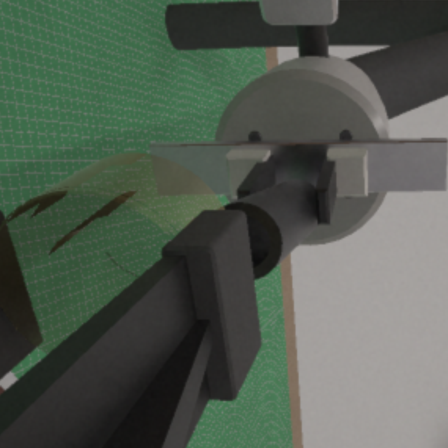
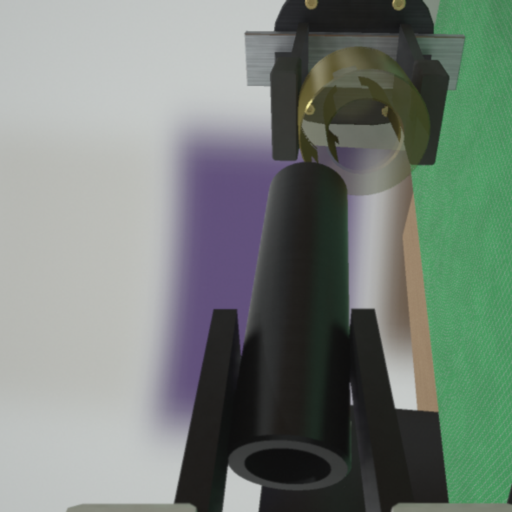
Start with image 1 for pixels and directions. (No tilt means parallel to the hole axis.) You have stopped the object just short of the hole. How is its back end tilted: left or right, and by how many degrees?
Right, 3.9°
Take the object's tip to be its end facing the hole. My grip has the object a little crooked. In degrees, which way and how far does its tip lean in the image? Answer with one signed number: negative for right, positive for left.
3.9°
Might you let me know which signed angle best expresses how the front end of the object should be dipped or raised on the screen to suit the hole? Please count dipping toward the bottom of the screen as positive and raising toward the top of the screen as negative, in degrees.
+10.7°
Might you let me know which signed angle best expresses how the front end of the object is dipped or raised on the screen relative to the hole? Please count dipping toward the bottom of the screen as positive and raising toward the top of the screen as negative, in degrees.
-10.7°
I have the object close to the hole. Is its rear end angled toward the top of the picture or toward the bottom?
Bottom
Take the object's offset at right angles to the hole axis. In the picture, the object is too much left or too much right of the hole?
Too much right
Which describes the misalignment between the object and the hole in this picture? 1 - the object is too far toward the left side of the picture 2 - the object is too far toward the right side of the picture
2
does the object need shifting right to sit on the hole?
no
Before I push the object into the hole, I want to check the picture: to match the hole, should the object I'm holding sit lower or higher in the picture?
higher
